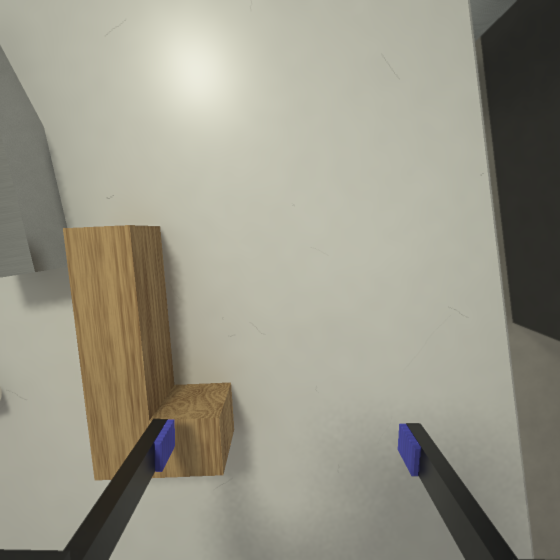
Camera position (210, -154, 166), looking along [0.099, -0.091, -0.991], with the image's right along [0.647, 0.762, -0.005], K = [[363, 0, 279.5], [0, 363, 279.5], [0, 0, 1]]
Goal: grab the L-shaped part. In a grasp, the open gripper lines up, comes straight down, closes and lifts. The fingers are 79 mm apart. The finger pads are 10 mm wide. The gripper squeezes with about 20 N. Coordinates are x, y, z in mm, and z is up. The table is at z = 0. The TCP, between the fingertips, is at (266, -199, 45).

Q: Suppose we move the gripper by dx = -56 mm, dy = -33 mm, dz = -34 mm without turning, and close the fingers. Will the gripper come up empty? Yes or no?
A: No
